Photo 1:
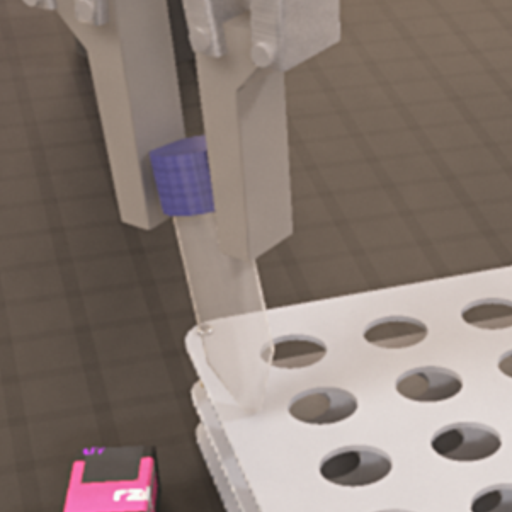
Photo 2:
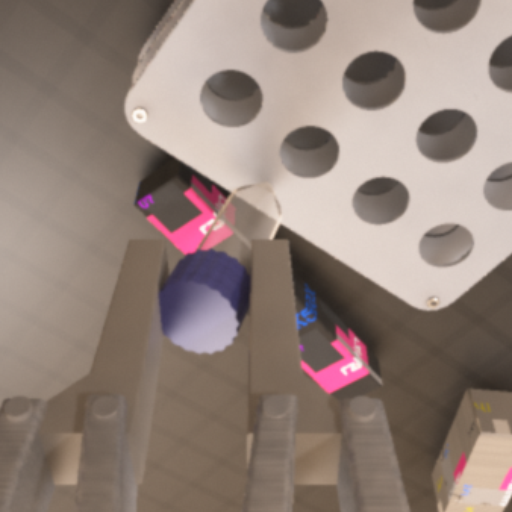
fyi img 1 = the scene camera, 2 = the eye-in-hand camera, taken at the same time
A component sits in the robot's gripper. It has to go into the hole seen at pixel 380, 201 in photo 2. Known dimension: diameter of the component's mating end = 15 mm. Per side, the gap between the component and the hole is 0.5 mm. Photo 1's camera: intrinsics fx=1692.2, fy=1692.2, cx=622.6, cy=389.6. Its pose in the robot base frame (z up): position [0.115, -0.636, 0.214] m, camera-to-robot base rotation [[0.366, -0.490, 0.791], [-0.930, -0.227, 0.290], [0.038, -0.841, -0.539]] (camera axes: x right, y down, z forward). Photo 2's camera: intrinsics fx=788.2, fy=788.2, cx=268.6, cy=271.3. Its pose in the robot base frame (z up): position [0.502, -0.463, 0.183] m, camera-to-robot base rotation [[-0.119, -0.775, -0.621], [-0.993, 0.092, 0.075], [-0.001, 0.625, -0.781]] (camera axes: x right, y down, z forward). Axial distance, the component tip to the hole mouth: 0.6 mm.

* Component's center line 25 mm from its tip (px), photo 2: [242, 232]
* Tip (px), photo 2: [266, 188]
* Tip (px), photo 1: [252, 410]
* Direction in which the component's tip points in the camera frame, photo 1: [0.13, 0.92, 0.36]
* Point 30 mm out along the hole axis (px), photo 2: [394, 268]
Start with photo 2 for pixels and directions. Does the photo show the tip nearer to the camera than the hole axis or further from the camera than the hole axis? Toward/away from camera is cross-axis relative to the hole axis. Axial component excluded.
Nearer
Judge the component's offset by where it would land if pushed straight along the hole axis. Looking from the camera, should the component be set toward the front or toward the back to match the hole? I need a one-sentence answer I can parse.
It should be set toward the back.
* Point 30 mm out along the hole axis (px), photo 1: [348, 347]
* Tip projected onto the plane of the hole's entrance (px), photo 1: [253, 412]
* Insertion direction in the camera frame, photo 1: [-0.04, 0.84, 0.54]
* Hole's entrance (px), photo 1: [355, 465]
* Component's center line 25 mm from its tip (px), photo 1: [229, 306]
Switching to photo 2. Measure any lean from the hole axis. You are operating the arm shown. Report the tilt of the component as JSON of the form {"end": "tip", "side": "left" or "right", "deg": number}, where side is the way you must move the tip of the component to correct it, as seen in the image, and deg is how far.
{"end": "tip", "side": "left", "deg": 13}
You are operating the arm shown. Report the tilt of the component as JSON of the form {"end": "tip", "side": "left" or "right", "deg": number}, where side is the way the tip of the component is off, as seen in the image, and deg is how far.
{"end": "tip", "side": "right", "deg": 13}
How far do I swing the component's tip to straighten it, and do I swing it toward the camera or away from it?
7°, toward the camera
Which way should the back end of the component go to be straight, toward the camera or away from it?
Away from the camera, by 7°.
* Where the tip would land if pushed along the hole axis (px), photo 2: [266, 186]
